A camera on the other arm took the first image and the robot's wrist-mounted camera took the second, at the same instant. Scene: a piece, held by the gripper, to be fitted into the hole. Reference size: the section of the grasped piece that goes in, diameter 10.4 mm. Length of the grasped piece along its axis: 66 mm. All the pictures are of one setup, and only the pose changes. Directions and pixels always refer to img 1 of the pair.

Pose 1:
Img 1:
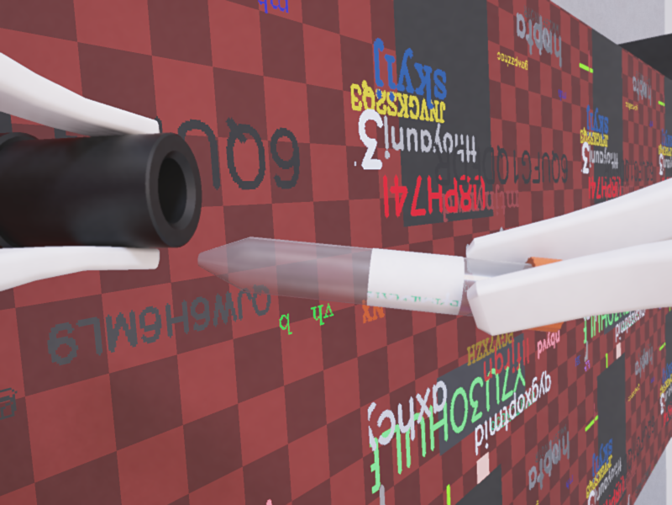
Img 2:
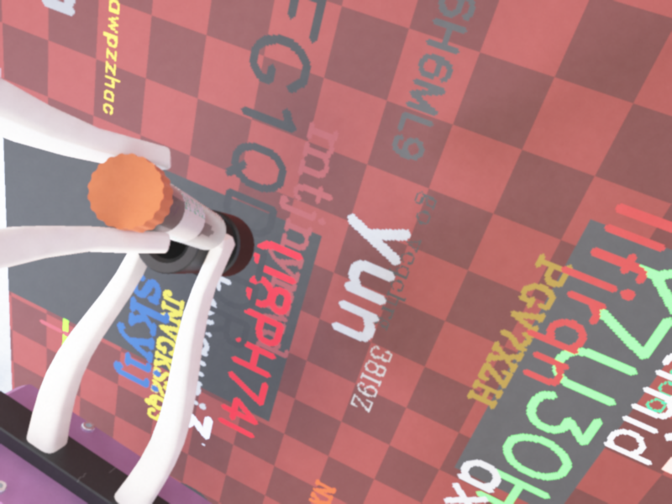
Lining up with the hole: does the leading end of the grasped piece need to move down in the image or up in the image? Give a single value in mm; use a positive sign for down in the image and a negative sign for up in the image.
-13

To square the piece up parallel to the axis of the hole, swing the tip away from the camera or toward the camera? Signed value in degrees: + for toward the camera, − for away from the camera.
-6
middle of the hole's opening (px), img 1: (178, 190)
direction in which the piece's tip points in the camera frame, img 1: [-0.99, -0.10, 0.11]

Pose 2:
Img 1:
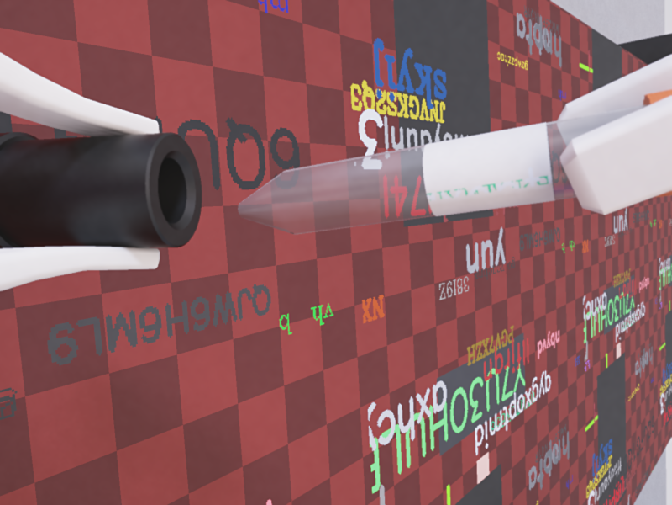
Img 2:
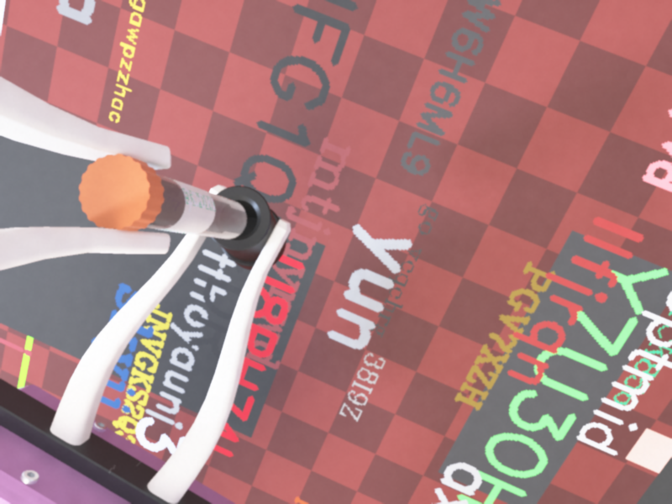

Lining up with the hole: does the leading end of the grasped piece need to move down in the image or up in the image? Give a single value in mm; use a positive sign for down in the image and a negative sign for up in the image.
-4

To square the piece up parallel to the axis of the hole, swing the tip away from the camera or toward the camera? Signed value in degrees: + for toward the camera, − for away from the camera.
9
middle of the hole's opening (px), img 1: (178, 190)
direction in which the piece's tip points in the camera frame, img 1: [-0.92, 0.10, 0.39]

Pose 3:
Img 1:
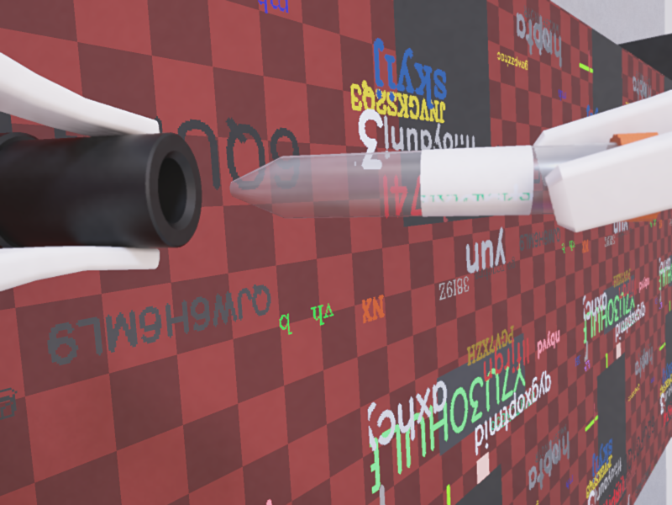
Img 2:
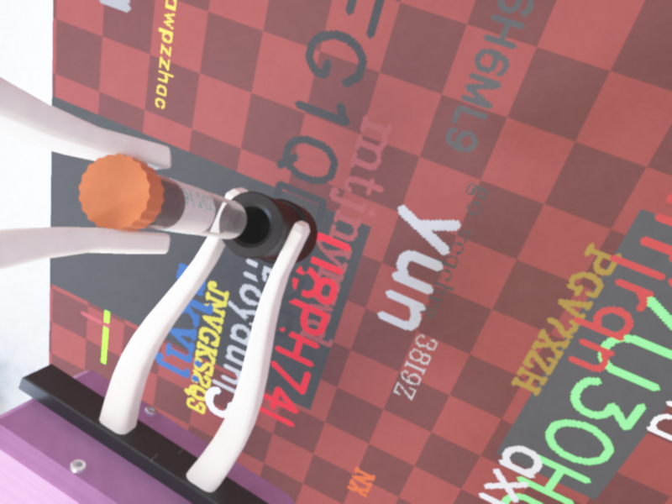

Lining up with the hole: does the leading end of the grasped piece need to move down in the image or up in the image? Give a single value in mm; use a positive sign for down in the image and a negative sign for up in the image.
0

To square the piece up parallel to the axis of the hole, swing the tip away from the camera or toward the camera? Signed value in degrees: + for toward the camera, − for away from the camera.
0
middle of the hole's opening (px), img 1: (178, 190)
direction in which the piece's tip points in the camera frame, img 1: [-0.98, 0.00, 0.22]
